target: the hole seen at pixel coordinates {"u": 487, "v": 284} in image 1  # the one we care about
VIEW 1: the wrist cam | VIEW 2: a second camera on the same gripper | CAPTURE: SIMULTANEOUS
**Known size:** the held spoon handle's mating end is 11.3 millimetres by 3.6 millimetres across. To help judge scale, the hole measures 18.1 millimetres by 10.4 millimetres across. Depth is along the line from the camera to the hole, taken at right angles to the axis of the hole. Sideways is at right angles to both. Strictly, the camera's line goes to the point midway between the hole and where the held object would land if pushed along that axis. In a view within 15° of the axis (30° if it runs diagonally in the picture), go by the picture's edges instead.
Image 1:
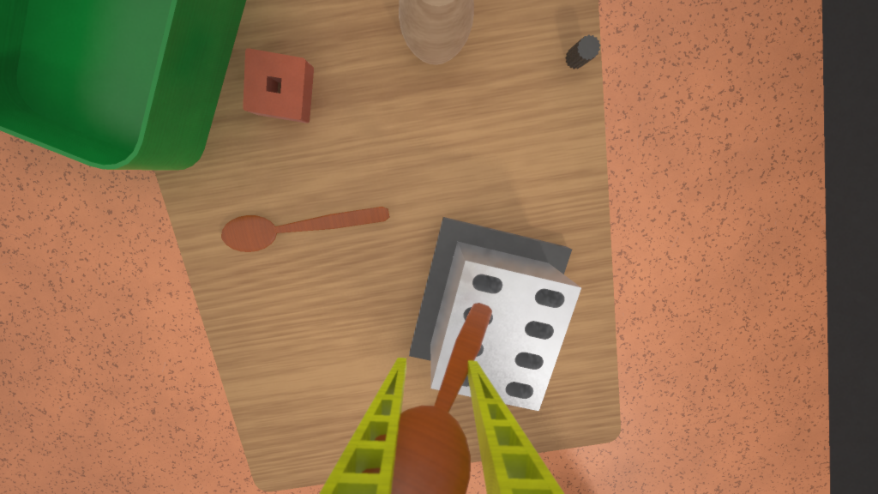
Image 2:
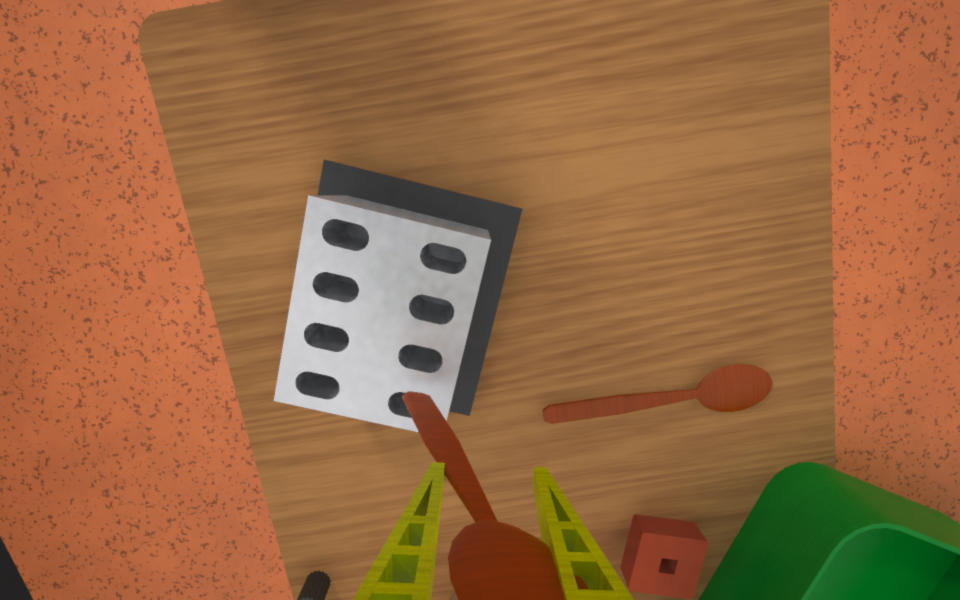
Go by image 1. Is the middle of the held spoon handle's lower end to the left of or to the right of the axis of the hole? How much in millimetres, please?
Left, 7.4 mm

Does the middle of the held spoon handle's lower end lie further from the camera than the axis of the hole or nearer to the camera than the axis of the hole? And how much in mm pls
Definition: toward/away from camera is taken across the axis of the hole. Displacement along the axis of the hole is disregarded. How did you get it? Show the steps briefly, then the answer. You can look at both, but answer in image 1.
Image 1: leading end at (483, 305), hole at (487, 284)
Image 2: leading end at (414, 394), hole at (409, 405)
Let g be the gap along the axis, d the offset away from image 1's camera, and s the offset to the right in image 1
s ≈ -7.4 mm
In image 1 it looks 9.8 mm out along the axis: 0.35 g + 0.93 d + 0.05 s = 9.8
In image 2 it looks -4.6 mm out along the axis: 0.43 g - 0.65 d + 0.62 s = -4.6
Solving: g = 10.5 mm, d = 7.0 mm
=> Further, 7.0 mm

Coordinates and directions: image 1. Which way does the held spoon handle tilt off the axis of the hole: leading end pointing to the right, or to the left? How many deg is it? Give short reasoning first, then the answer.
Leading end at (483, 305)
50 mm back along its center line: (464, 352)
If it were straight, that would be at (502, 351)
The difference has a component of 35.1 px to the left
At about 2.37 px/mm, that's 35.1 / 2.37 = 14.8 mm
Its back end leans asin(14.8 / 50) = 17° that way, so its leading end points to the right
=> Right, 17°

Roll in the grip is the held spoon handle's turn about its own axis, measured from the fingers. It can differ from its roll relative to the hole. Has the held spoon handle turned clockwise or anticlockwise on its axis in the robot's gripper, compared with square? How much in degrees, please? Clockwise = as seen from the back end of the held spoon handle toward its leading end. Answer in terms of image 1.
Clockwise, 11°
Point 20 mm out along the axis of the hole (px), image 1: (493, 296)
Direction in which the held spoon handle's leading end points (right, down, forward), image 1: [0.30, -0.23, 0.93]
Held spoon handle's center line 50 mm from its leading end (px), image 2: (447, 452)
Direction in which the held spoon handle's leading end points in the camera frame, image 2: [-0.32, -0.16, 0.93]
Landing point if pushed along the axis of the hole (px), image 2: (418, 384)
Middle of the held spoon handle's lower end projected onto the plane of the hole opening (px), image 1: (480, 299)
